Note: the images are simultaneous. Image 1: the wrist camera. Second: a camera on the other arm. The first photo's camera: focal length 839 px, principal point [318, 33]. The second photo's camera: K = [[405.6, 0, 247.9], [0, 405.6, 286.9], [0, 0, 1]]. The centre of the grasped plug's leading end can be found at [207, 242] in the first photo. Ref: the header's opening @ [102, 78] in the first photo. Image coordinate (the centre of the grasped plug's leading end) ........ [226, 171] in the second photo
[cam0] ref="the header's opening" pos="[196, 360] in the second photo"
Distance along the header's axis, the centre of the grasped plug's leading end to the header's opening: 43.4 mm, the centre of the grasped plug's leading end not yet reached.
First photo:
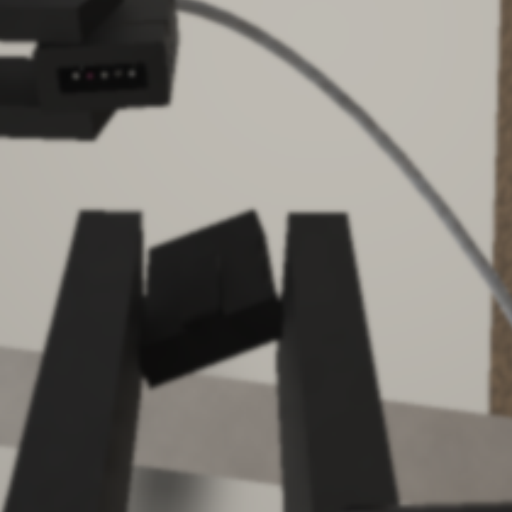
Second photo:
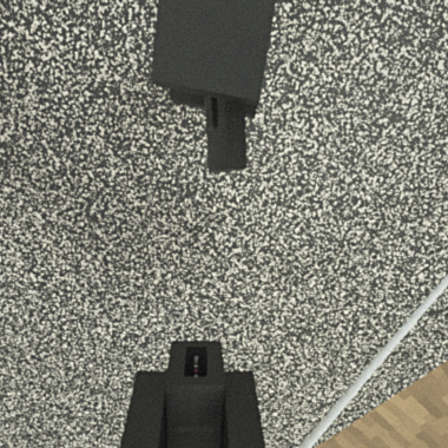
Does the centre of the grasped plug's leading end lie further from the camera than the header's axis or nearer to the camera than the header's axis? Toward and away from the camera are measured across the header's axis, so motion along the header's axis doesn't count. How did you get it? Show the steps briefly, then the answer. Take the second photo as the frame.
The second photo: leading end at [226, 171], header at [196, 360]
The first photo: leading end at [207, 242], header at [102, 78]
Let g be the gap along the axis, d the offset away from the second photo's camera, and s the offset to the right in the second photo
s ≈ 5.8 mm
In the second photo it looks 47.3 mm out along the axis: 0.9 g + 0.43 d - 0.01 s = 47.3
In the first photo it looks 20.1 mm across the axis (right is positive): 0.94 d + 0.35 s = 20.1
Solving: g = 43.4 mm, d = 19.2 mm
Answer: Further

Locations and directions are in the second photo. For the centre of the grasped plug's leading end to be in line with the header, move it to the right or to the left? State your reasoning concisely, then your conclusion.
Leading end at [226, 171], header at [196, 360]
Gap along the axis ≈ 43.4 mm
Pushed straight in, it lands at [219, 330]
Its miss has a component of 22.4 px to the right
Scale that way ≈ 3.88 px/mm
Offset = 22.4 / 3.88 = 5.8 mm
Answer: Left

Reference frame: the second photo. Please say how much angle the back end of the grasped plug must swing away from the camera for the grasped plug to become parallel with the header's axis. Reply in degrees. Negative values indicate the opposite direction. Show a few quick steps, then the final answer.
If it were straight, the grasped plug would be seen about 90° from end-on
It's seen about 93° from end-on
Its back end leans 93 - 90 = 3° further from the camera, so its leading end points nearer to the camera
Answer: -3

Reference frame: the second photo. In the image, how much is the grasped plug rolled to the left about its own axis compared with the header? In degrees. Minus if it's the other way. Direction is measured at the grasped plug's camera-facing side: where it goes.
-17

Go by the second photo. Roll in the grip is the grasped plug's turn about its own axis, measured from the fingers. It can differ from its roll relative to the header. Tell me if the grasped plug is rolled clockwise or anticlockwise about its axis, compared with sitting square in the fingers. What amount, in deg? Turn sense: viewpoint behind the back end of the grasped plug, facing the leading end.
22° anticlockwise

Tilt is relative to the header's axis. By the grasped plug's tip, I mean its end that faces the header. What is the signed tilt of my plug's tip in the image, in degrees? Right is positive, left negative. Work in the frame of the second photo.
5°
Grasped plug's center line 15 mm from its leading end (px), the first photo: [210, 306]
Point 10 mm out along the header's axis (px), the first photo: [94, 102]
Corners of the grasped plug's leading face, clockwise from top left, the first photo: [146, 247], [254, 206], [267, 237], [160, 277]
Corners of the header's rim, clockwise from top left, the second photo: [186, 346], [207, 346], [208, 376], [183, 376]
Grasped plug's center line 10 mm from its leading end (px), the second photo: [224, 129]
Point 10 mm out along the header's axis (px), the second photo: [197, 320]
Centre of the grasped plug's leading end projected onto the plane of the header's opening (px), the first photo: [212, 103]

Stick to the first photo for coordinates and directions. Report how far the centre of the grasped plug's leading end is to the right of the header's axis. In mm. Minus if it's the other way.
+20.1
